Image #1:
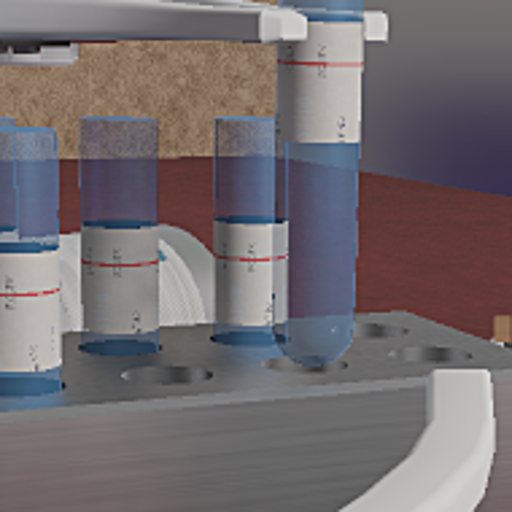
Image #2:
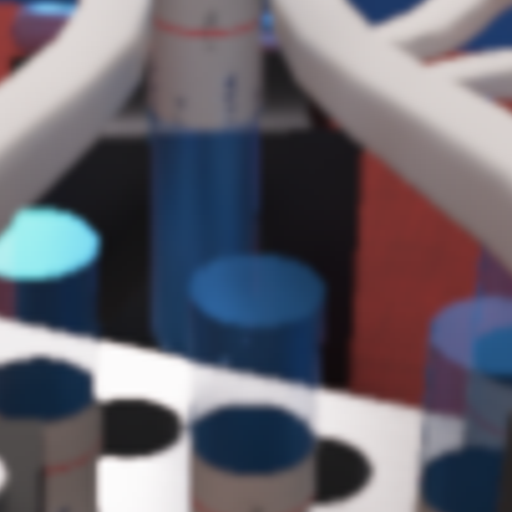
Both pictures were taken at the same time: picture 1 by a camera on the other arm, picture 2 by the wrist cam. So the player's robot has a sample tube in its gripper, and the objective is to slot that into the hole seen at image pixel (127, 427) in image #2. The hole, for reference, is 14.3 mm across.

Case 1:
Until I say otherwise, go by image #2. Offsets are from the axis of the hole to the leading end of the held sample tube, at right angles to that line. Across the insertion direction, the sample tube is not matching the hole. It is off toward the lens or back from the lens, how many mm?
Back from the lens, 10.7 mm.

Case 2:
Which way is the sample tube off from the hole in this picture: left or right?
right

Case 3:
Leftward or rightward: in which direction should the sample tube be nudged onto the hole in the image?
Leftward

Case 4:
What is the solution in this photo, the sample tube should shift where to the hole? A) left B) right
A
